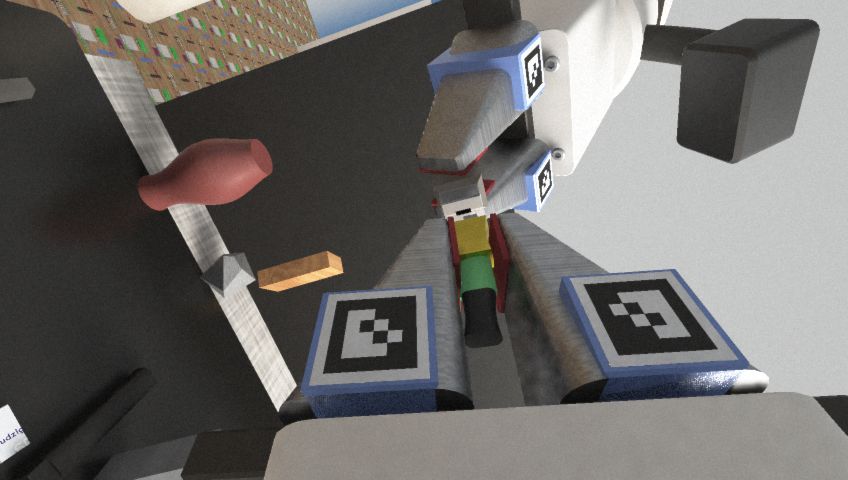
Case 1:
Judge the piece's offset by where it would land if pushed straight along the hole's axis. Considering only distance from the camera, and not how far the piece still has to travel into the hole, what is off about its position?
It is too close to the camera
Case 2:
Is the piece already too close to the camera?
Yes
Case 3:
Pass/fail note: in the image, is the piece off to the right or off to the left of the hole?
Off to the right
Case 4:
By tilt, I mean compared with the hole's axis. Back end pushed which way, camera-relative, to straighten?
Away from the camera.
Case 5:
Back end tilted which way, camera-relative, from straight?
Toward the camera.
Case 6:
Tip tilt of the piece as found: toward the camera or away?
As found, the tip is tilted 2° away from the camera.
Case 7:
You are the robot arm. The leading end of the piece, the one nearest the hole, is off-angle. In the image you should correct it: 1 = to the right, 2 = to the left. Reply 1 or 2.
2
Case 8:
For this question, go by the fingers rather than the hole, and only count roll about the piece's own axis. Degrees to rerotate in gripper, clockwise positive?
+12°
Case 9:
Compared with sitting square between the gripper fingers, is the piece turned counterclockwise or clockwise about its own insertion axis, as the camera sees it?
Counterclockwise
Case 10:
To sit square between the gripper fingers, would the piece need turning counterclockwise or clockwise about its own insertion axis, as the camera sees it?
Clockwise
